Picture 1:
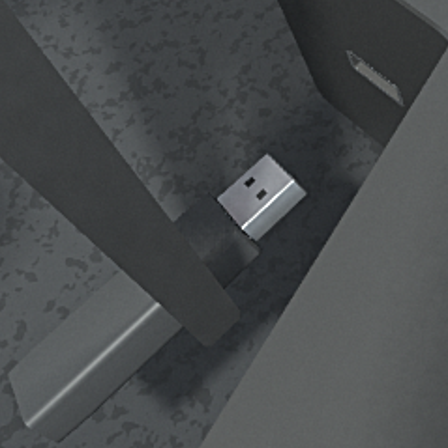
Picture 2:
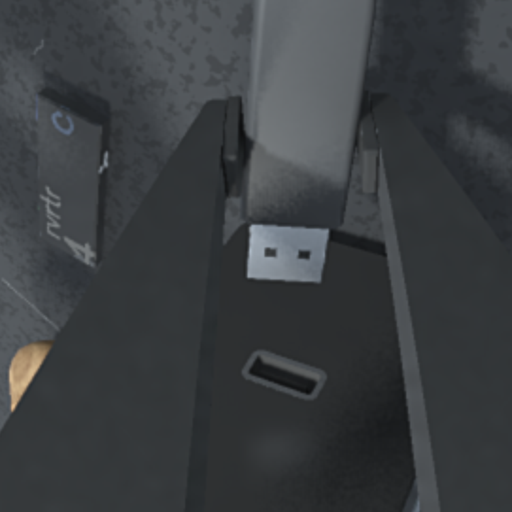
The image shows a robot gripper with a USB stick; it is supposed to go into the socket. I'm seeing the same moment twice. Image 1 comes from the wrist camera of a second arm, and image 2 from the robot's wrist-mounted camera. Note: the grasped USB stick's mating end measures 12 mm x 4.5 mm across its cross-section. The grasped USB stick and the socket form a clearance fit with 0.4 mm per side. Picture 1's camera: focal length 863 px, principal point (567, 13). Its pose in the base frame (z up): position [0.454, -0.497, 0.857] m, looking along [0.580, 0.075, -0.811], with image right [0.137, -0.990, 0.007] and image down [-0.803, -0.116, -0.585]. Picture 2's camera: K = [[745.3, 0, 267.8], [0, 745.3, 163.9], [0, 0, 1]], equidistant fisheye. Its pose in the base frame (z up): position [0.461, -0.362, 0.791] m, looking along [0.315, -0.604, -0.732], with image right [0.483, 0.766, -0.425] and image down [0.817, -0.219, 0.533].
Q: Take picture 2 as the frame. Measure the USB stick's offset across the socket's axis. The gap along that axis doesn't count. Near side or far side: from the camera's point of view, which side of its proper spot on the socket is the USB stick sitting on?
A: Far side

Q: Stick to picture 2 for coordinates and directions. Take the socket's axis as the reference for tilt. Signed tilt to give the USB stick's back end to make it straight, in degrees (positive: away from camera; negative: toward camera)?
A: -4°

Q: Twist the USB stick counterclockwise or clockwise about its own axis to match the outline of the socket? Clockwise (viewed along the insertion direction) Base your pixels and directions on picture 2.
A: clockwise

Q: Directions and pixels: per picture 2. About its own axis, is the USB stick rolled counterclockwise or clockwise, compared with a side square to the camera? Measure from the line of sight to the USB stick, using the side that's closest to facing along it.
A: counterclockwise

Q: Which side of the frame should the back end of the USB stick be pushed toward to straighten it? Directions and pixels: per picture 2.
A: Left
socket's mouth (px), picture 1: (374, 77)
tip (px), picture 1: (287, 172)
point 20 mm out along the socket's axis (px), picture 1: (295, 149)
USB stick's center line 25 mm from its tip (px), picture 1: (175, 276)
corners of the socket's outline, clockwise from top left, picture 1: (349, 53), (395, 88), (400, 102), (355, 67)
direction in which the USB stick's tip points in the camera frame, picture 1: [0.67, -0.66, 0.35]
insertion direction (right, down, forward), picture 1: [0.63, -0.63, 0.46]
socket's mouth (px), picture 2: (284, 374)
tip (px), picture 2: (284, 272)
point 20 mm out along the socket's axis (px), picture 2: (283, 299)
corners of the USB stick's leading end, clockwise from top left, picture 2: (248, 261), (319, 265), (321, 283), (247, 278)
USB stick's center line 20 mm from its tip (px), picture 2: (296, 168)
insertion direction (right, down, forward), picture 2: [0.02, 0.81, 0.58]
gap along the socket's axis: 0.024 m
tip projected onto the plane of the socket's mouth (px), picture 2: (284, 363)
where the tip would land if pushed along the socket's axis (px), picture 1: (381, 87)

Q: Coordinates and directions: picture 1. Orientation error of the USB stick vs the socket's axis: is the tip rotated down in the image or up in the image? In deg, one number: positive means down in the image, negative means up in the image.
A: 0

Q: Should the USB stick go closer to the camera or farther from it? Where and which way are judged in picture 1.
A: Closer
